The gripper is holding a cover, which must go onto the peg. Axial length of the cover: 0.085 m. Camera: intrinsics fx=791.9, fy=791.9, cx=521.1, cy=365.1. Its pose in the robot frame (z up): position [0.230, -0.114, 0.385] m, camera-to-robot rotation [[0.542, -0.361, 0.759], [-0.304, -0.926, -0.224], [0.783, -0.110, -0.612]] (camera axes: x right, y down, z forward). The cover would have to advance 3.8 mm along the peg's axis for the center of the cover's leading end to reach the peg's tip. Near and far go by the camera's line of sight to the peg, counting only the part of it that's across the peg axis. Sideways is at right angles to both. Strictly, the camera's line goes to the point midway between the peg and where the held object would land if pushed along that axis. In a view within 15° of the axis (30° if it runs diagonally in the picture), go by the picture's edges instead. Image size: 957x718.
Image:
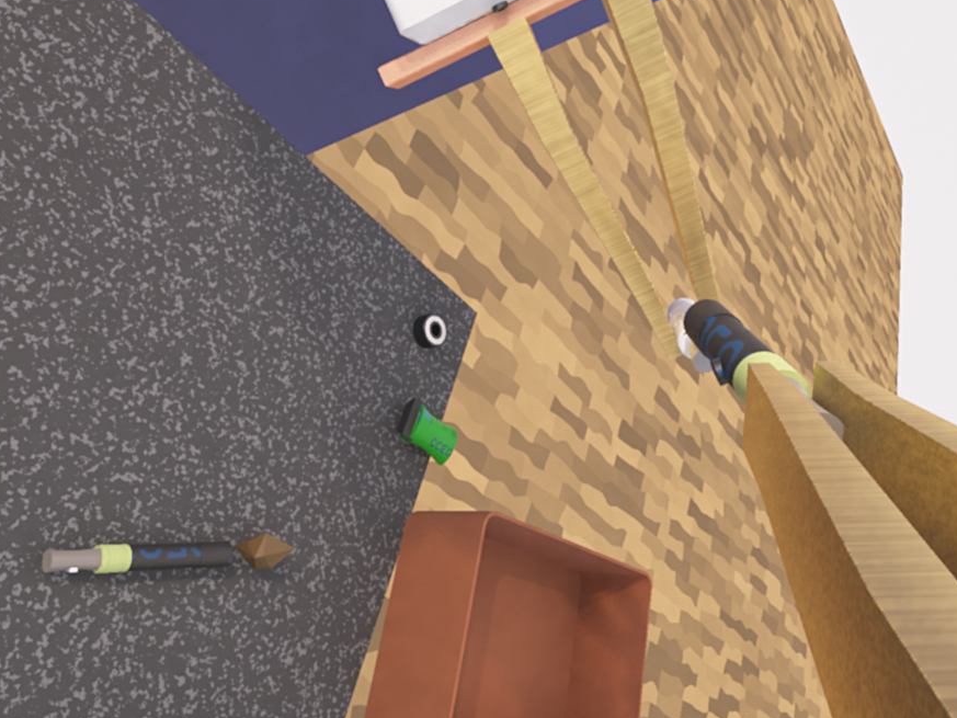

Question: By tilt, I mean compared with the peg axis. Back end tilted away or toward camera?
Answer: away

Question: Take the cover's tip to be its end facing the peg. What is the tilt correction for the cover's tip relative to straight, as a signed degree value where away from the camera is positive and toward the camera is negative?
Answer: +5°

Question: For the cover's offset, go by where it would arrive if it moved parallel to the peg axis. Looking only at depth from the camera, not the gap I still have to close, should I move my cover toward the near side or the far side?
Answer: Toward the far side.

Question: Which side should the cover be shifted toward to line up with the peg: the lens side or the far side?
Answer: the far side

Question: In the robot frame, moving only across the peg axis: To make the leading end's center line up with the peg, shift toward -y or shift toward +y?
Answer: -y

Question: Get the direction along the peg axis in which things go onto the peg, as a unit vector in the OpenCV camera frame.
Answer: [0.10, -0.26, 0.96]

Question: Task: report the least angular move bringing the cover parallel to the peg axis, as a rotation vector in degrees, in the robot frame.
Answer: [-2, -5, -3]

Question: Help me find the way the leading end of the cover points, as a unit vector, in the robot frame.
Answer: [0.83, 0.06, -0.56]

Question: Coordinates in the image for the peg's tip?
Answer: (706,360)

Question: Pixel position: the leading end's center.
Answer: (705,321)

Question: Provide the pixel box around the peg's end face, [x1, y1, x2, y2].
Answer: [693, 348, 718, 372]

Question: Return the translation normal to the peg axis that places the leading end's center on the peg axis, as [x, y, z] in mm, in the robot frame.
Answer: [-1.2, -12.2, -2.2]

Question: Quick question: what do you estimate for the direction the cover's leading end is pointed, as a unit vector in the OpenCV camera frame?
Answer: [-0.01, -0.30, 0.96]

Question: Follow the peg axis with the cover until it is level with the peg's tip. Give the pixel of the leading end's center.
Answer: (704,318)

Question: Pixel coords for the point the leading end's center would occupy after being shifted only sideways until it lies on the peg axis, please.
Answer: (707,364)

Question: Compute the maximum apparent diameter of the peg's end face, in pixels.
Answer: 25 px

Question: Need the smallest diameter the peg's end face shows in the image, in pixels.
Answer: 24 px

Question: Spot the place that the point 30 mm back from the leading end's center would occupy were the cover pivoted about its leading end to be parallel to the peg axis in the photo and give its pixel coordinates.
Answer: (721,347)

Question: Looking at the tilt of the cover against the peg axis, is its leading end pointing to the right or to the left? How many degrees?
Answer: Left, 4 degrees
